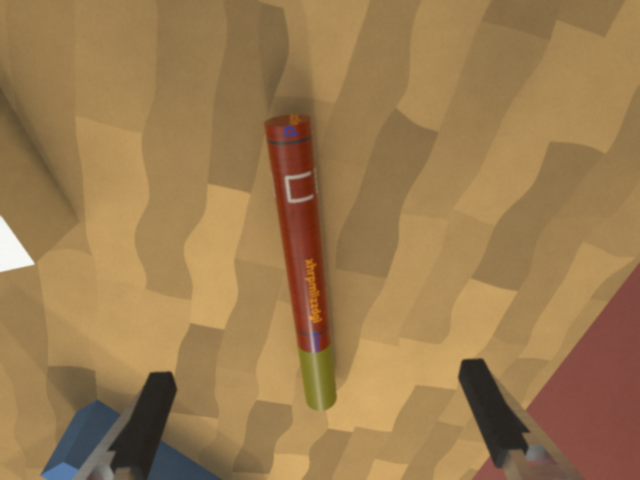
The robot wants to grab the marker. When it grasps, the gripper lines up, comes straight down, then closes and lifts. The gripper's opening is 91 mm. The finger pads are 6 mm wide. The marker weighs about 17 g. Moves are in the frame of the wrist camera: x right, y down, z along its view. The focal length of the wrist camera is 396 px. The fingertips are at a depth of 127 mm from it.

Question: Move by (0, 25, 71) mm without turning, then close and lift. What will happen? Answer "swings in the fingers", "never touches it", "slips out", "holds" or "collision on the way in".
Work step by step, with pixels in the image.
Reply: Open fingertips: (228, 380) and (410, 372)
Their height above the table: 6 mm
Way in: clear.
The fingers overlap it by 10 mm from their tips.
Width at the pads: 16 mm
Once gripped, the pads press on it head-on.
Weight: about 17 g
Center of mass: (307, 288), 57 mm horizontally from the middle of where it's gripped
The pads can hold that.
Answer: holds

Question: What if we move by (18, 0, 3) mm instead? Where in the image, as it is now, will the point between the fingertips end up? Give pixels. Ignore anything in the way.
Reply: (374, 369)

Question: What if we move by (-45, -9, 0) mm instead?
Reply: (178, 346)

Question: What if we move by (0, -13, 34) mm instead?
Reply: (318, 314)

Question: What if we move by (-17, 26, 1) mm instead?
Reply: (264, 452)

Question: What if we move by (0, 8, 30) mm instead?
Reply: (318, 369)

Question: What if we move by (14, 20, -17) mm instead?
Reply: (368, 465)

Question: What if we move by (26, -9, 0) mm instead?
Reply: (397, 345)
